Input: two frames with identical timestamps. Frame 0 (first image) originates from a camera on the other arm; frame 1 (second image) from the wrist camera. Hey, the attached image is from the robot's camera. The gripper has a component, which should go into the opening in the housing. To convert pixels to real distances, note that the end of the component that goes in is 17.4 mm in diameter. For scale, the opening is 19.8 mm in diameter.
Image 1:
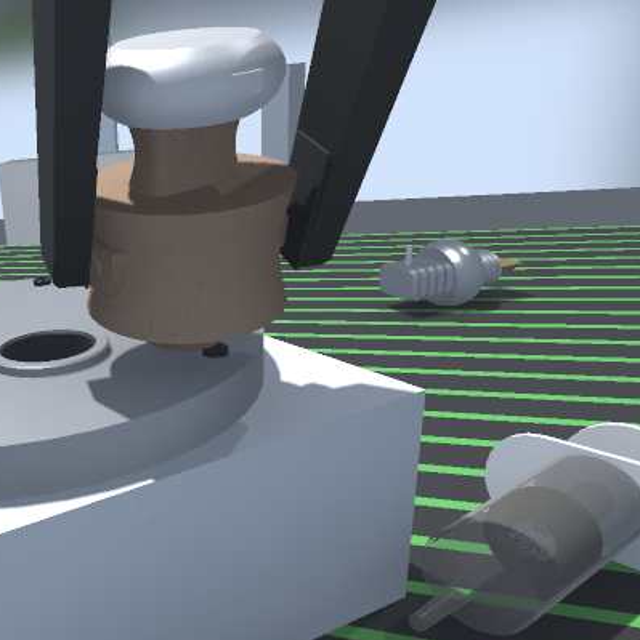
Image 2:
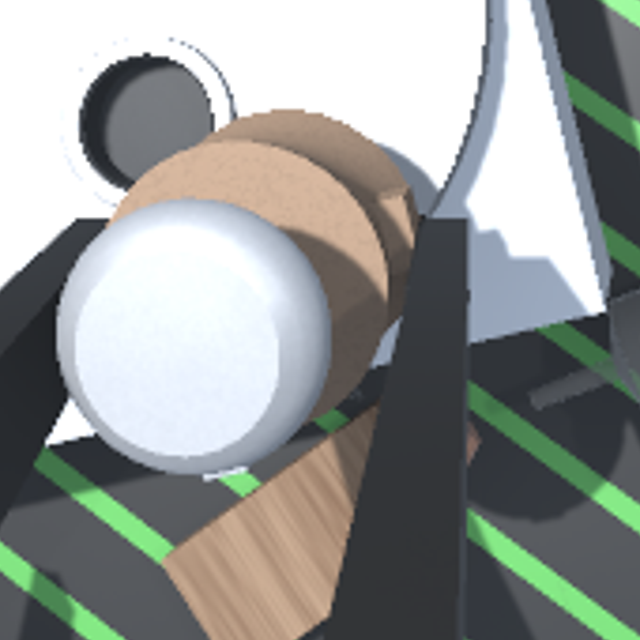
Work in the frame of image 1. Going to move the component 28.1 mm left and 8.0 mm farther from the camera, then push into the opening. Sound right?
Not yet. Tilt the component's rear end 9 deg farther from the camera, pivoting on its tip. Then make that move, and slide it straight in.
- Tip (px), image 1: (184, 331)
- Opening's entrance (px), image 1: (47, 345)
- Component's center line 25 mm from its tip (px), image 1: (184, 207)
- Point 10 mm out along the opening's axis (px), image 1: (41, 299)
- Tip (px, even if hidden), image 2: (303, 227)
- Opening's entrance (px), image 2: (145, 123)
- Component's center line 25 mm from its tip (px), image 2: (252, 278)
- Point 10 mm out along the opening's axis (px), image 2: (121, 125)
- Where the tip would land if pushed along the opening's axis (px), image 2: (308, 224)
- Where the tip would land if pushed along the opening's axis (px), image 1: (184, 345)
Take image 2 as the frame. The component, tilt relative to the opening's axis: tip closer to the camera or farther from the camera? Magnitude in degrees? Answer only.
3 deg closer
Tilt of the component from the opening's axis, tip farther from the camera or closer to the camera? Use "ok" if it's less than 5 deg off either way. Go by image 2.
ok
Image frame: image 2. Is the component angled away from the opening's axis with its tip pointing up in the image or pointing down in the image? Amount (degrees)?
9 deg up
